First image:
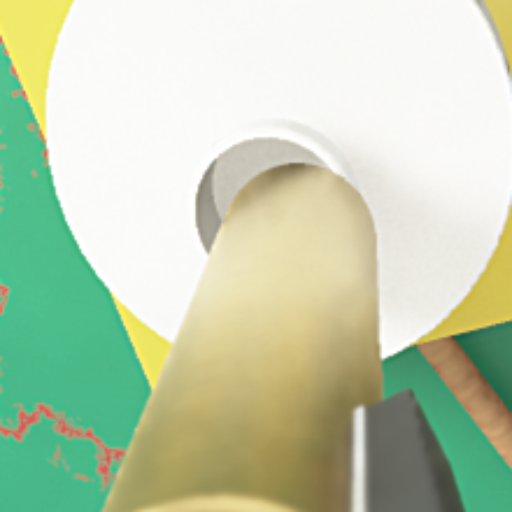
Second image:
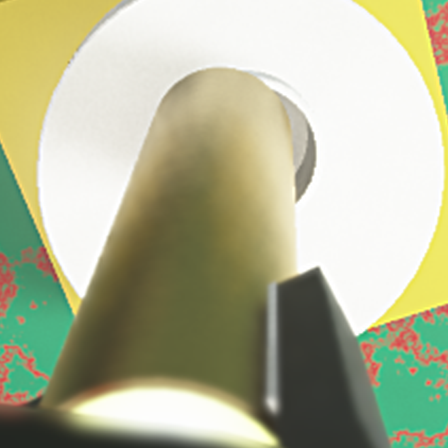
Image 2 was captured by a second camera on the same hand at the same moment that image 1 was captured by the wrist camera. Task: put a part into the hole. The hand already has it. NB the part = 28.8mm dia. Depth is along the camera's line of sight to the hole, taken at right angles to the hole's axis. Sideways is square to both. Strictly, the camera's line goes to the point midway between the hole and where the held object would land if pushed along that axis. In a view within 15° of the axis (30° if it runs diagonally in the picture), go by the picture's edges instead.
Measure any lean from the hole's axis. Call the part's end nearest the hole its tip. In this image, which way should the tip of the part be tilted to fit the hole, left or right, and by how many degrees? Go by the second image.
Left, 5 degrees

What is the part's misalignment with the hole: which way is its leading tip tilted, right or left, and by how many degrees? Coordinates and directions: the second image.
Right, 5 degrees

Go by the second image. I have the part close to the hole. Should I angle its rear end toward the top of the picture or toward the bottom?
Top

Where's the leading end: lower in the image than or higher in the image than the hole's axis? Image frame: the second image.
higher

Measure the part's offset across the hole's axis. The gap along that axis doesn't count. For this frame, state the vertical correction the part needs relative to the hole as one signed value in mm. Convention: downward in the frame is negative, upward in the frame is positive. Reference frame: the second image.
-4 mm
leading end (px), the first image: (299, 243)
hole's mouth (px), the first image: (271, 218)
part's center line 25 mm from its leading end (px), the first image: (292, 282)
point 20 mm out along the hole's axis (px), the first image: (253, 252)
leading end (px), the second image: (221, 139)
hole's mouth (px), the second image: (247, 157)
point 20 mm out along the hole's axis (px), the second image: (254, 182)
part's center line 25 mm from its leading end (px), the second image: (215, 176)
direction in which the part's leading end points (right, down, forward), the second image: [0.01, -0.50, 0.87]
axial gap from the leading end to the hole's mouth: 2 mm
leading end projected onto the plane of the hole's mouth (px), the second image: (221, 137)
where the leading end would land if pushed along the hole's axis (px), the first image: (300, 240)
